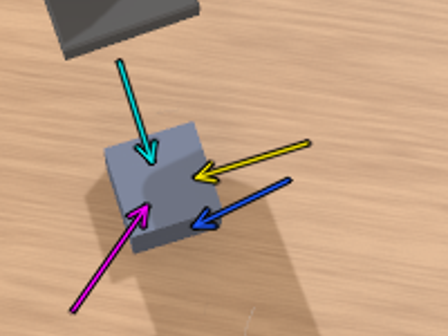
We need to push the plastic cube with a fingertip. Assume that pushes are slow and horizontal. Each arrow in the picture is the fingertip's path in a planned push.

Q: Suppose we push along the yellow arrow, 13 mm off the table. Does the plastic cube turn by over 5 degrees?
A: No.
